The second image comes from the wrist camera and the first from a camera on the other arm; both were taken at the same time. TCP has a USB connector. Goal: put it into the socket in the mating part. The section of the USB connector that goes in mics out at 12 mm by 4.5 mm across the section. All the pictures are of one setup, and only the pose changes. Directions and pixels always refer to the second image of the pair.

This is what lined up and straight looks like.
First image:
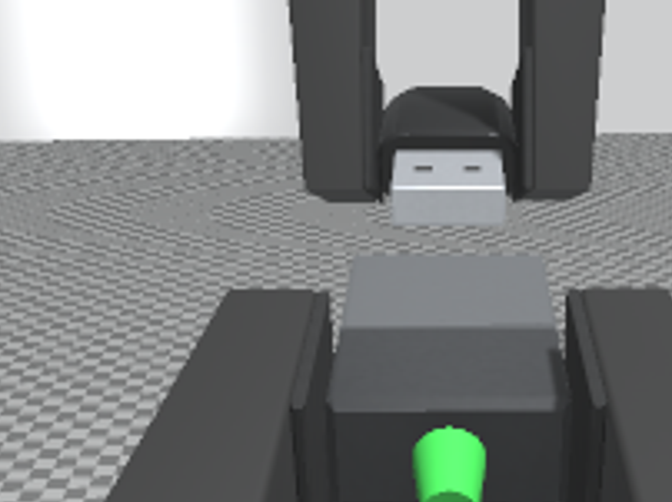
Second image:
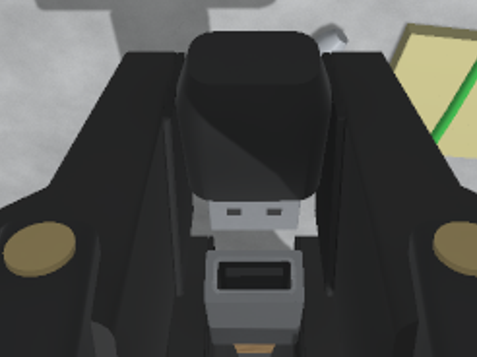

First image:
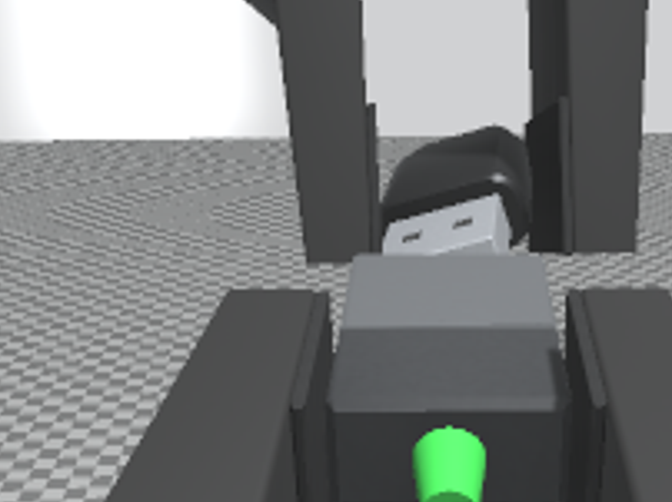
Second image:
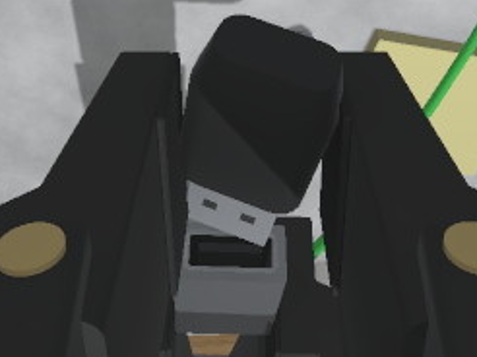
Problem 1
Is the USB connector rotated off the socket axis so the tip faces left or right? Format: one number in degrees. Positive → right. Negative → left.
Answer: -5
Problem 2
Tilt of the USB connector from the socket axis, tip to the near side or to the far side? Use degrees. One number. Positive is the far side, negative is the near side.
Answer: -2
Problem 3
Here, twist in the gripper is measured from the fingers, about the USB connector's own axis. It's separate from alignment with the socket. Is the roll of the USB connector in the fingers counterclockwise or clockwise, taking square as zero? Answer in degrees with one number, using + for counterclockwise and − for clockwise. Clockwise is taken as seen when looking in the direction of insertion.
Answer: -18
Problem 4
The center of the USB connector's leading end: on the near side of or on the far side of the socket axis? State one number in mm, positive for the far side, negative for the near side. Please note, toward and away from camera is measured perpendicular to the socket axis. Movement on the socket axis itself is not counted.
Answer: 1.1
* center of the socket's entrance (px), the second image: [231, 251]

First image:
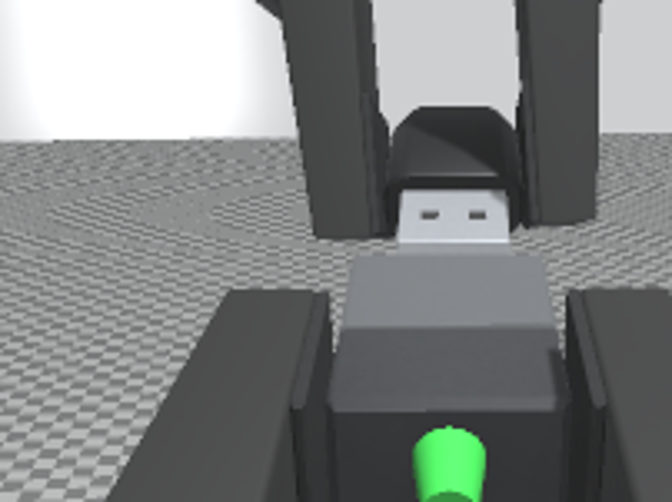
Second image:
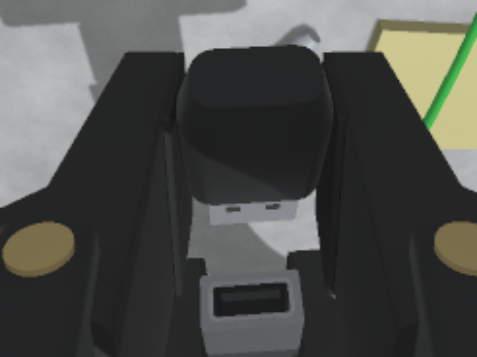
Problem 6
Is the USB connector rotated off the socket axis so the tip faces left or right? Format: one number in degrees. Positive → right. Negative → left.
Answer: -1
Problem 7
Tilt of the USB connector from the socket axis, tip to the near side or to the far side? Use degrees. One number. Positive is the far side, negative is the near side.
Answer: 5
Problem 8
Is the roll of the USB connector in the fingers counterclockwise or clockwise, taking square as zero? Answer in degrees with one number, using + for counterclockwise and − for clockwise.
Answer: 4
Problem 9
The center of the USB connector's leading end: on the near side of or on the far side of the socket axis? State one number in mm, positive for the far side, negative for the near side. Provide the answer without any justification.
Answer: 5.5
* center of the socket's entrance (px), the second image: [251, 299]

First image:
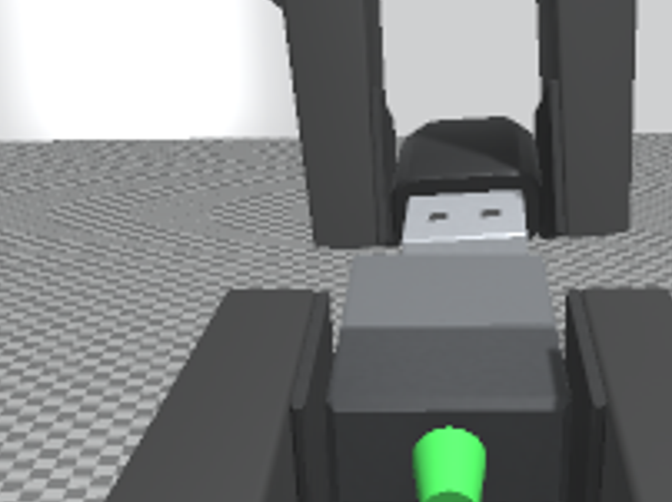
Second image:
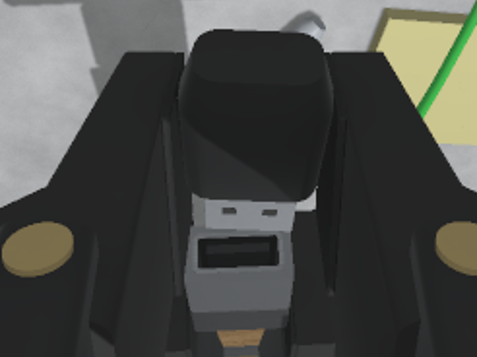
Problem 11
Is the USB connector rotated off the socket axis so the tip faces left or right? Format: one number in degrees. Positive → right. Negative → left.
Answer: -2
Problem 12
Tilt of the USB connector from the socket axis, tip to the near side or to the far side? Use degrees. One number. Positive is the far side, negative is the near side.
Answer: 0
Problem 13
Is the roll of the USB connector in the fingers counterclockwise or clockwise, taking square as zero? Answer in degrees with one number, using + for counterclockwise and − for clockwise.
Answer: -2
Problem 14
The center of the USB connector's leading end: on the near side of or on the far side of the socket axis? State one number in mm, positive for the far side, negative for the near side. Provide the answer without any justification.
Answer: 0.8
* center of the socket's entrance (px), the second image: [238, 251]

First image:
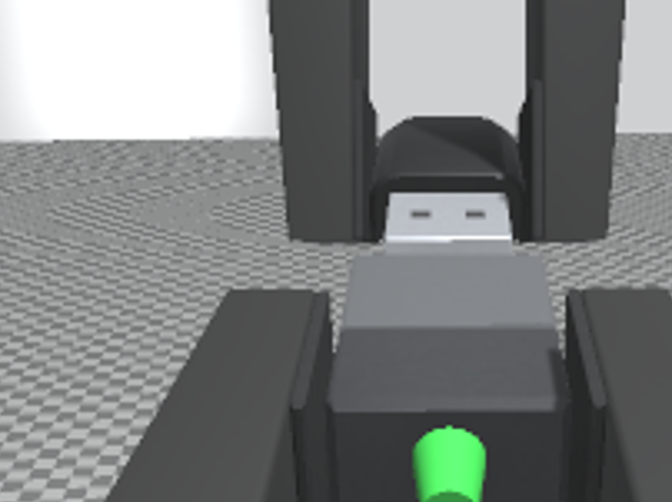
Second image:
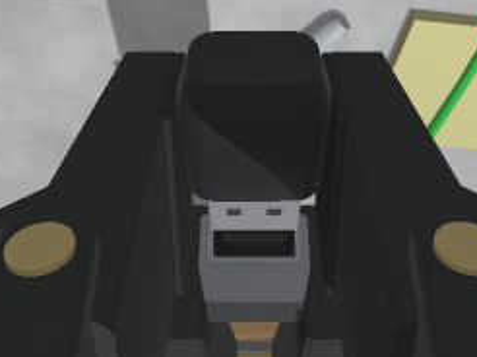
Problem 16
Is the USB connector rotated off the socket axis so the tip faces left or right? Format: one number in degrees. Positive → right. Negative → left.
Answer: 0
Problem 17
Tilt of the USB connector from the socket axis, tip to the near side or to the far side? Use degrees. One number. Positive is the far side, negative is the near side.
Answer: 0
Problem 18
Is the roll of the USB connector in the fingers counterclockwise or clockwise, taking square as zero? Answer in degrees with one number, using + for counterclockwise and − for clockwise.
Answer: 0
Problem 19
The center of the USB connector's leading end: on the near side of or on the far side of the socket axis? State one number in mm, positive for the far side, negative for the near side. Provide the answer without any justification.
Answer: 0.0
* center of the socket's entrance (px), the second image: [254, 241]
